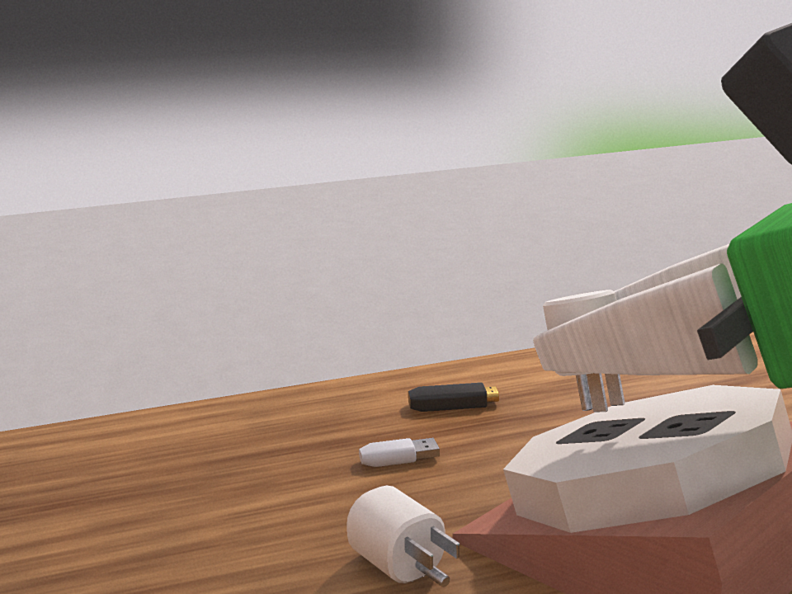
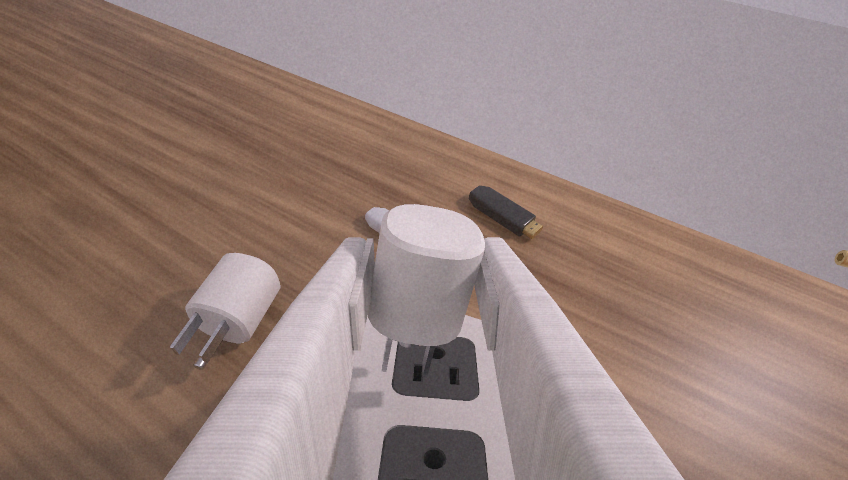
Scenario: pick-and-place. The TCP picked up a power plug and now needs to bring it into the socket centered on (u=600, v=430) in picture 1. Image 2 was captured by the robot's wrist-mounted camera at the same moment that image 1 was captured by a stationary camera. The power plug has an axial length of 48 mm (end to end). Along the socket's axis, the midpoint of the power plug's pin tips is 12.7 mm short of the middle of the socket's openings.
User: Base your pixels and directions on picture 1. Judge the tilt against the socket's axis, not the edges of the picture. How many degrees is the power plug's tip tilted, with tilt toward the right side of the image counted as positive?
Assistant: -6°
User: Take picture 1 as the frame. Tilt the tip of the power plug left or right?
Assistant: Right
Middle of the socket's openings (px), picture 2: [436, 363]
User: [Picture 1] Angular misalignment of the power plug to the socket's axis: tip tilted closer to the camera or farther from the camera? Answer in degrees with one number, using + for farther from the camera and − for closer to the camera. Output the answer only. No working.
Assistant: -4
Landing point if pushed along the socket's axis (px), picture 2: [403, 385]
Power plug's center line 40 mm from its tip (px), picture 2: [428, 251]
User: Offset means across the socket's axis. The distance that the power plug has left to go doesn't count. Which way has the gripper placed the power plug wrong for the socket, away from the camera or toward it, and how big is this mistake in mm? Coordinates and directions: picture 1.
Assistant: Toward the camera, 15.8 mm.
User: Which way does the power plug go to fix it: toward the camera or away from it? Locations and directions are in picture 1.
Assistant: Away from the camera, 15.8 mm.
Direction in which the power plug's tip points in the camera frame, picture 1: [0.19, 0.98, 0.02]
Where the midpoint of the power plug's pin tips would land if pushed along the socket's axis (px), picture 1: [607, 438]
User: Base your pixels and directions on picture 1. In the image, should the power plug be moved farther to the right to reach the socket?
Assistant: No
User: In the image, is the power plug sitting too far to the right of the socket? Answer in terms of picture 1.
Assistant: Yes
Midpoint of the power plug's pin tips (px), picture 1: [599, 409]
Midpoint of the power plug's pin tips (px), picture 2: [405, 356]
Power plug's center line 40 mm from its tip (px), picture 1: [581, 315]
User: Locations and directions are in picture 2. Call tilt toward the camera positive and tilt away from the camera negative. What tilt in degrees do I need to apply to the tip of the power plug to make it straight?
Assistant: +2°
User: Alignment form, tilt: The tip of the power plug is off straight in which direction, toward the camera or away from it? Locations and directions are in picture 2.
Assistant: The tip is off straight by 2° away from the camera.
